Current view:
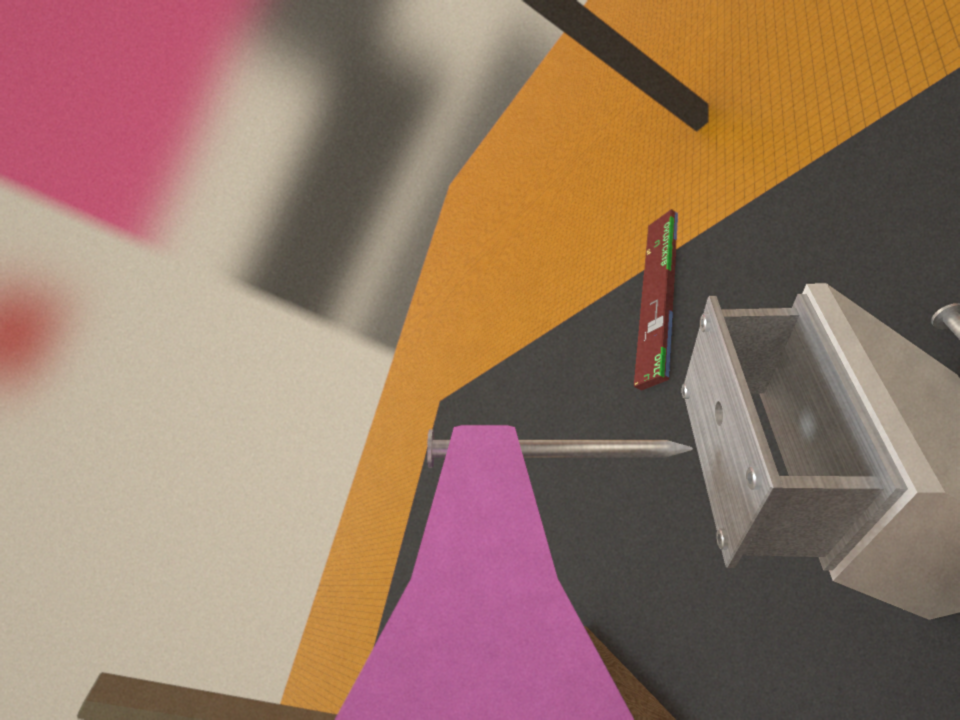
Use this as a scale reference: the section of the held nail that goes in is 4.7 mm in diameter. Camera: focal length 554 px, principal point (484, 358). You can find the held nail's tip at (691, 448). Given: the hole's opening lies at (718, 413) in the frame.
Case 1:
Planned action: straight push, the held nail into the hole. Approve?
Not yet. Tilt the held nail's back end 5.8° away from the camera, pivoting on its tip. Shift the held nail 9 mm up in the image. Then slide it straight in.
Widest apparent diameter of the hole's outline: 25 px
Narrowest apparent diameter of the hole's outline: 8 px
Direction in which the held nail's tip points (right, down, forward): [1.00, 0.00, 0.00]
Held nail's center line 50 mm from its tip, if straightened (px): (507, 448)
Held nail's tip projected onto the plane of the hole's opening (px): (720, 448)
